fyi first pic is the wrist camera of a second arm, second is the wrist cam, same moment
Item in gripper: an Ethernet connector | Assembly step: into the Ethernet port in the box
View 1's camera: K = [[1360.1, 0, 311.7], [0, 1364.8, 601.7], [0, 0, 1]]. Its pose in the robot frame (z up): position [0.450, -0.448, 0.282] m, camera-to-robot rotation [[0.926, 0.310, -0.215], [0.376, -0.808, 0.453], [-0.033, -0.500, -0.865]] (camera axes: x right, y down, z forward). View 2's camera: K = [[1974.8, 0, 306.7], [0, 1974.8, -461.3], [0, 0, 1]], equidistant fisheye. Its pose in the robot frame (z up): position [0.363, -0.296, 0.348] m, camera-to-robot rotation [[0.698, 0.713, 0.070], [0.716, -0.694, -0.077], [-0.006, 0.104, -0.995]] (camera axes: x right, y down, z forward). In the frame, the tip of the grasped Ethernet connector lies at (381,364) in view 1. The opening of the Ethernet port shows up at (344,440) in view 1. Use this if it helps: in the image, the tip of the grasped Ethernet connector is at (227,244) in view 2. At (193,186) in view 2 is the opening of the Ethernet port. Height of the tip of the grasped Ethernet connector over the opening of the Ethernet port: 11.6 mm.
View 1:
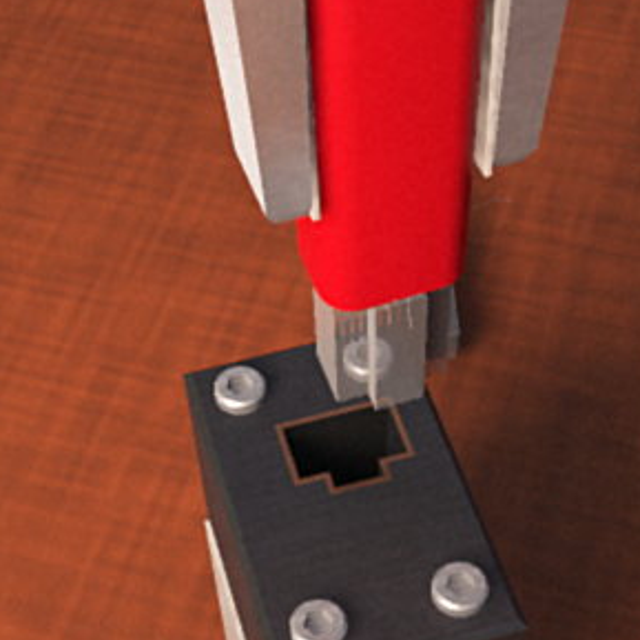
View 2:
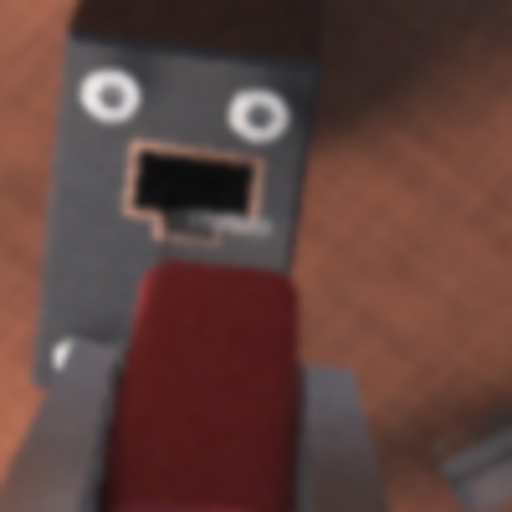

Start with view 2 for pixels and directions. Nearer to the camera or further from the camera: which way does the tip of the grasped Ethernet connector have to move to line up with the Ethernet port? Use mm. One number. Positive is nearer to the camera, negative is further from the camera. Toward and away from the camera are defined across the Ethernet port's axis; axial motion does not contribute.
0
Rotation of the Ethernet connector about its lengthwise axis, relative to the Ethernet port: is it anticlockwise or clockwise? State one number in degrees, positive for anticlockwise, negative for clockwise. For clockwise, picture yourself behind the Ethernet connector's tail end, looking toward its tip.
2
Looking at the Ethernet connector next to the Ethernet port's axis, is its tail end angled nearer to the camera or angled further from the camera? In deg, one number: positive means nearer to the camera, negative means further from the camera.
0
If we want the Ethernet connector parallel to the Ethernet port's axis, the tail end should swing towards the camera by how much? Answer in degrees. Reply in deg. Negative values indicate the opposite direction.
0
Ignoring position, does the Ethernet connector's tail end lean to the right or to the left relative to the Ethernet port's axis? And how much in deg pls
1° left
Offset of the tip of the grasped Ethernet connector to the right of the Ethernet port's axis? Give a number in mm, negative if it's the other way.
4
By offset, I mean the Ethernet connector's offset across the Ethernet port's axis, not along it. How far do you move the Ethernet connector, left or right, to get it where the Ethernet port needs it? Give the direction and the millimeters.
4 mm left
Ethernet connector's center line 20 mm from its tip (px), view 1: (381,218)
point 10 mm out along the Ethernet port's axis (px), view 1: (342,381)
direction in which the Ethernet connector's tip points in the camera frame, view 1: [0.04, 0.50, 0.87]
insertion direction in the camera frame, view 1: [0.03, 0.50, 0.87]
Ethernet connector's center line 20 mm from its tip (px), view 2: (215,343)
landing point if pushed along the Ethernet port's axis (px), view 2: (232,194)
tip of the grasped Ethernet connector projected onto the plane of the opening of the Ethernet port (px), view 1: (380,433)
